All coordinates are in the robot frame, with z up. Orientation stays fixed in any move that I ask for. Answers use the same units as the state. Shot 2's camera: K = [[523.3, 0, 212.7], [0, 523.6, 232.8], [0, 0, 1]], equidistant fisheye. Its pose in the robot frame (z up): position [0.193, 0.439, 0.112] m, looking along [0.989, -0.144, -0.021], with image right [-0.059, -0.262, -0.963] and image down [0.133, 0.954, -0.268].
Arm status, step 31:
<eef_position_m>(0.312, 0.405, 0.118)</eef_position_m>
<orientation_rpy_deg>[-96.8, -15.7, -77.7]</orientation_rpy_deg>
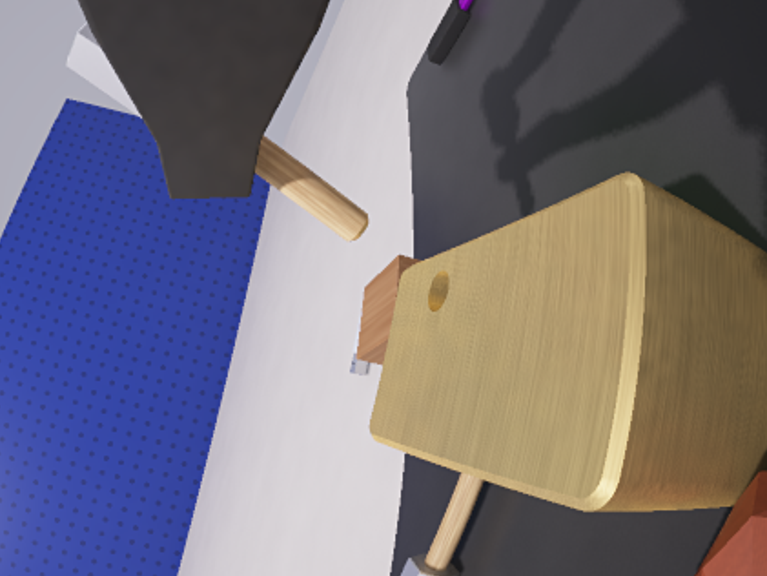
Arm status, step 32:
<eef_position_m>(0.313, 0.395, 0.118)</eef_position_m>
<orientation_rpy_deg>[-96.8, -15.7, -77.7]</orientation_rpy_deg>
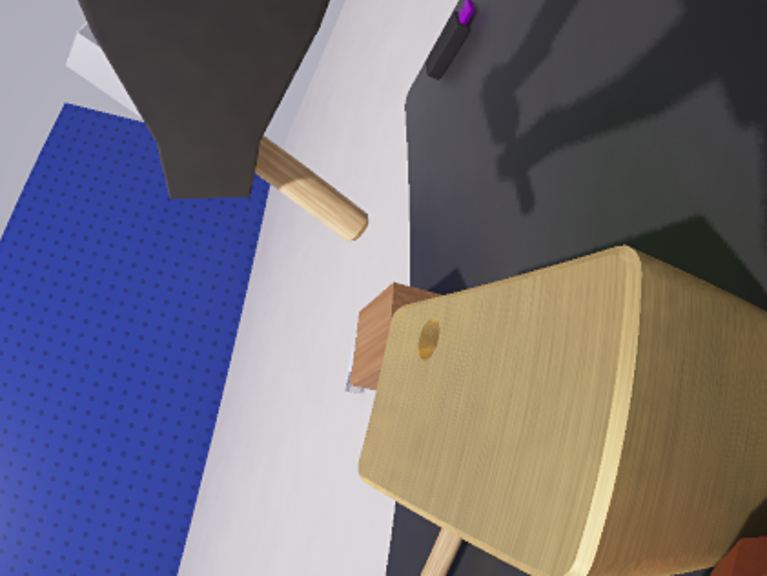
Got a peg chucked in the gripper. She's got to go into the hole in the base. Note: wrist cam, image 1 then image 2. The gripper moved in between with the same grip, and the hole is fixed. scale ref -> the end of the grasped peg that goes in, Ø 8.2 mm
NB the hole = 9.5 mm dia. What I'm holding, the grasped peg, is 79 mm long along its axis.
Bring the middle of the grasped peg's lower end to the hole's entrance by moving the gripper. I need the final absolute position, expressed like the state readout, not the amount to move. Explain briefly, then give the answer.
Now at (0.313, 0.395, 0.118)
Move by (-0.011, 0.021, -0.018)
x: 0.313 - 0.011 = 0.302
y: 0.395 + 0.021 = 0.416
z: 0.118 - 0.018 = 0.100
=> (0.302, 0.416, 0.100)

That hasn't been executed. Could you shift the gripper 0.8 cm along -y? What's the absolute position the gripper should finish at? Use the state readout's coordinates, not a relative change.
(0.313, 0.387, 0.118)

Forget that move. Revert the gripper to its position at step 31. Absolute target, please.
(0.312, 0.405, 0.118)
